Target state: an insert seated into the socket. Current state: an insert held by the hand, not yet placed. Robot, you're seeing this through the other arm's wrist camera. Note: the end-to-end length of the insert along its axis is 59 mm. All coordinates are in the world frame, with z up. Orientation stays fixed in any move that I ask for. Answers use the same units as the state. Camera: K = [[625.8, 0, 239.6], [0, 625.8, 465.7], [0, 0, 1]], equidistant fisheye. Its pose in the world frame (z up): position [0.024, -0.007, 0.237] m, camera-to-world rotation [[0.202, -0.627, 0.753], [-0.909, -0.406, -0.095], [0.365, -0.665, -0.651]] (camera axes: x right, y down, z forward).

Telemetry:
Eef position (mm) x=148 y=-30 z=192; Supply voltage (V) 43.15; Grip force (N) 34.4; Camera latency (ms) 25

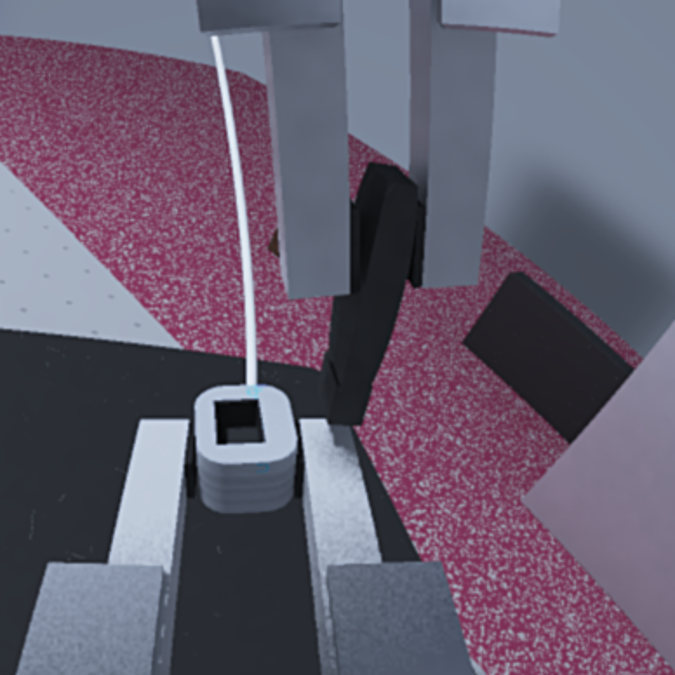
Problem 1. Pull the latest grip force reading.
34.4 N
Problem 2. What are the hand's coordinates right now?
x=148 y=-30 z=192
